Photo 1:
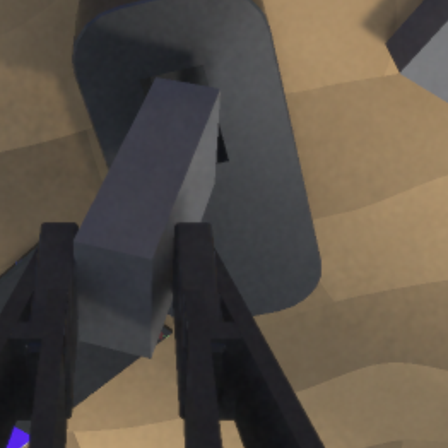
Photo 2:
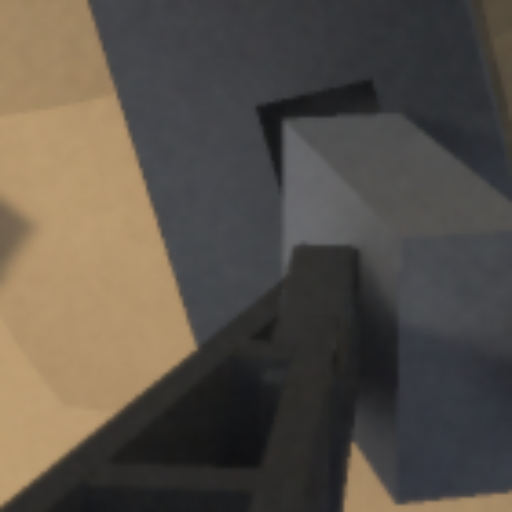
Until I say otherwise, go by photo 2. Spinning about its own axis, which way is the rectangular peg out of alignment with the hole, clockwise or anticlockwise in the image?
It's out clockwise.

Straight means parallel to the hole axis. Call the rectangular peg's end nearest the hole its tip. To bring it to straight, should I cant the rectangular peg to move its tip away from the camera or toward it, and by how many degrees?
Tip toward the camera, 8°

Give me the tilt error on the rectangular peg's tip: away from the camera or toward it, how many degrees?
Away from the camera, 8°

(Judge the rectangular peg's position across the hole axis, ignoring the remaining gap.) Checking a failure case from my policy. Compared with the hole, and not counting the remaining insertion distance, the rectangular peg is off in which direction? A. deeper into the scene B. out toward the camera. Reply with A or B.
A

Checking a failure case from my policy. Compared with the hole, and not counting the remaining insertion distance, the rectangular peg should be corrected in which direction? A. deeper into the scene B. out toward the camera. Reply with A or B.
B

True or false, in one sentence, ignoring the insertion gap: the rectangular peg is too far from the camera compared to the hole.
True, it is too far from the camera.

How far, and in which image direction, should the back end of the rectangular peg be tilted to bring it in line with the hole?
17° to the left

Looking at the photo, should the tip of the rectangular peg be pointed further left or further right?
It should be pointed further right.

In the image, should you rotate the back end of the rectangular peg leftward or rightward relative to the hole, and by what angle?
Leftward, 17°
